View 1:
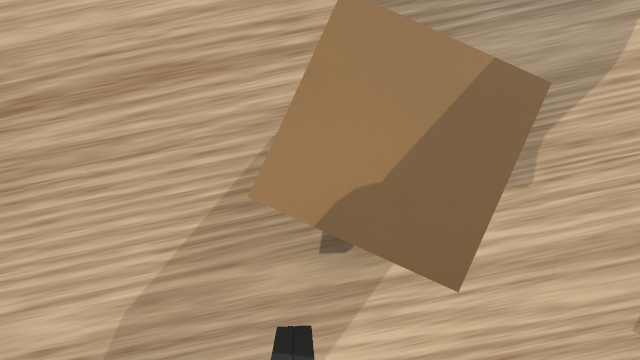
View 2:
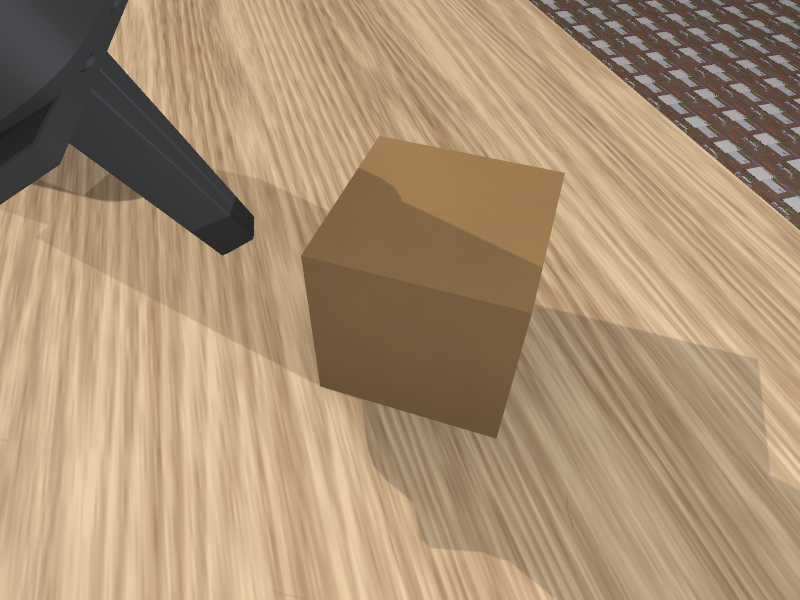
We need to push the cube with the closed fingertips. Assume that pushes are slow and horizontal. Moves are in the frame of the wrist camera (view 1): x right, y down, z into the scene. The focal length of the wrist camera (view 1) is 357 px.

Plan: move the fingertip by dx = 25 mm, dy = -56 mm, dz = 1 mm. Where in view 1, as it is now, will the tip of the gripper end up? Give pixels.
[369, 170]

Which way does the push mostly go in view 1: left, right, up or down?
up

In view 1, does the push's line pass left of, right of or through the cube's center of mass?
Through it

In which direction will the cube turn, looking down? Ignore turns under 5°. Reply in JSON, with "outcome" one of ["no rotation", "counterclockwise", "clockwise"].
{"outcome": "no rotation"}
